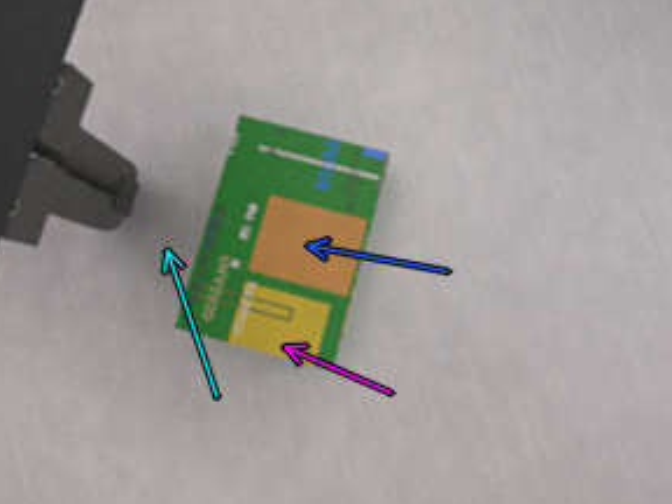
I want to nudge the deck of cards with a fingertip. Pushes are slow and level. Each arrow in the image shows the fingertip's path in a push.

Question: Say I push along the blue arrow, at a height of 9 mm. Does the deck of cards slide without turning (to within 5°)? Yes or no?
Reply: Yes

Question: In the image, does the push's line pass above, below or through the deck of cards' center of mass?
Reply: Through it

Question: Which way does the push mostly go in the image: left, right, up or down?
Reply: left
